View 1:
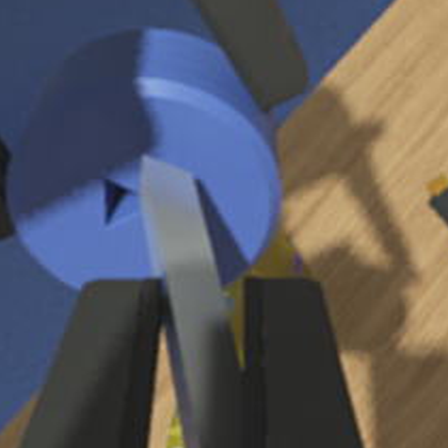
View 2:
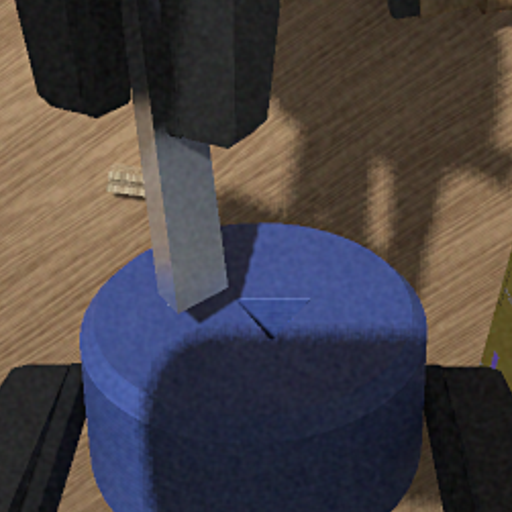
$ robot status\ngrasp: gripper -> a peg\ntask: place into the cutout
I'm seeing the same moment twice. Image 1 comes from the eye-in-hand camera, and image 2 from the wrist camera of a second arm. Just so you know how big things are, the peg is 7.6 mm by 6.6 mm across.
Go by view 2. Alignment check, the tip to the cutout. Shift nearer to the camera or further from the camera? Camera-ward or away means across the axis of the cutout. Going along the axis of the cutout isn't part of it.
further
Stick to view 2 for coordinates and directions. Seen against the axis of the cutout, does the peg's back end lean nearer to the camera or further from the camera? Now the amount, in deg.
15.3° further
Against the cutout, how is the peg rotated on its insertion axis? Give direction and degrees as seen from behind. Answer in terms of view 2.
Clockwise 4.9°
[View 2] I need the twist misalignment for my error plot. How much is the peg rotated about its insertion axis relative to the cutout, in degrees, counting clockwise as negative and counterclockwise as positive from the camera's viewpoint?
-4.9°
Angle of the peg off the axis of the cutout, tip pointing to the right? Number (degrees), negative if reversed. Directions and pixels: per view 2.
+5.6
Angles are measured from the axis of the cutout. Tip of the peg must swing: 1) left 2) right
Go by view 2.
1
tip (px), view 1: [158, 175]
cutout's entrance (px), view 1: [122, 203]
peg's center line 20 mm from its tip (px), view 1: [185, 307]
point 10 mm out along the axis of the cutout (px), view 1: [112, 254]
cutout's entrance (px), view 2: [272, 311]
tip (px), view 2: [188, 297]
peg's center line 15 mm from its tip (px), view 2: [169, 154]
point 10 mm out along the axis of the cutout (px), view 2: [271, 229]
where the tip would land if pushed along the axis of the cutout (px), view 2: [189, 333]
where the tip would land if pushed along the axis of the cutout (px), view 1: [160, 156]
